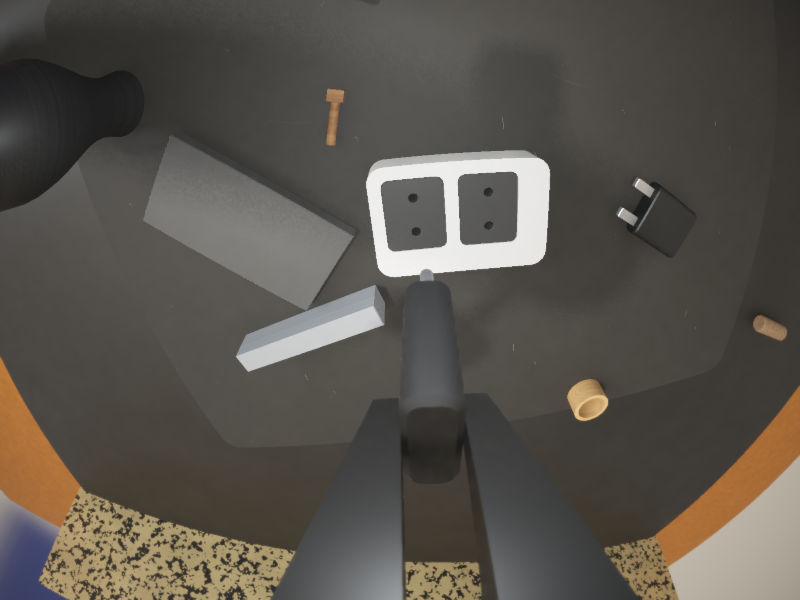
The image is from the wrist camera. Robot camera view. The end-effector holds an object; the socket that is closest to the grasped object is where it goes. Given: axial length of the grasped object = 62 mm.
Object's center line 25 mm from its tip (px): (429, 344)
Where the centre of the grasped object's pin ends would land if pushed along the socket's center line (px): (415, 217)
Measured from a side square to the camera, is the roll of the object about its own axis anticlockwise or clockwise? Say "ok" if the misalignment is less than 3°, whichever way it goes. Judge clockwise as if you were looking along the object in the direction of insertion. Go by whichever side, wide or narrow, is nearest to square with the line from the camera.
ok
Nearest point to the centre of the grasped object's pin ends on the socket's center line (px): (425, 295)
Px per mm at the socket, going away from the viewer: 1.8
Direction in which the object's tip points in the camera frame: [0.04, -0.53, 0.84]
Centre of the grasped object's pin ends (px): (427, 298)
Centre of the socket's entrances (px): (414, 215)
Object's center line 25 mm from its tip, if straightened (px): (433, 344)
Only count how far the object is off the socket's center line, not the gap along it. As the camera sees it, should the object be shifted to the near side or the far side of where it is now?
the near side
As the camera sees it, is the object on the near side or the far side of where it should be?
the far side
